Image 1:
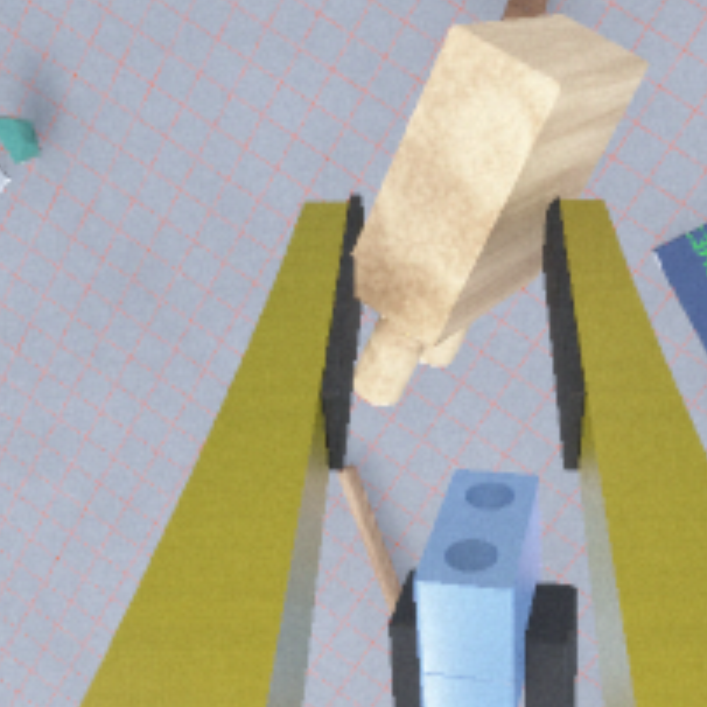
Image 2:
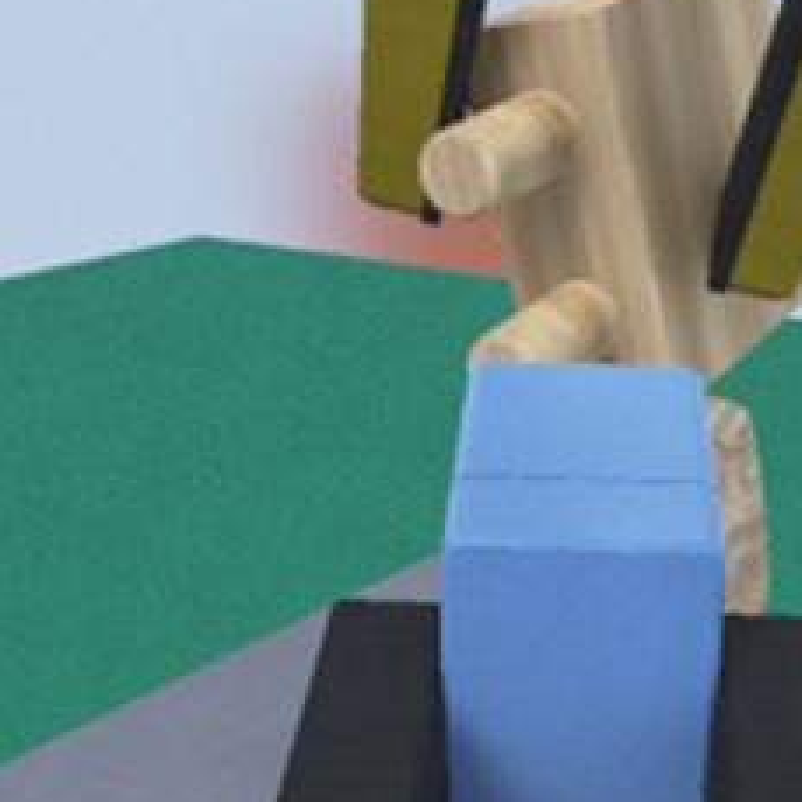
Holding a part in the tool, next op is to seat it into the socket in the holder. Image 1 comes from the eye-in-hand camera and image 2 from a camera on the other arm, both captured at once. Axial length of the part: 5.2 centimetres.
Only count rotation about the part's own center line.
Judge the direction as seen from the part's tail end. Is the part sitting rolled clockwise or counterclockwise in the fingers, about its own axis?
Clockwise

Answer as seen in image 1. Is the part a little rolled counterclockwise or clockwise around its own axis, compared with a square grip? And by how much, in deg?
Clockwise, 27.7 degrees

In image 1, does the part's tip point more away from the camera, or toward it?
Away
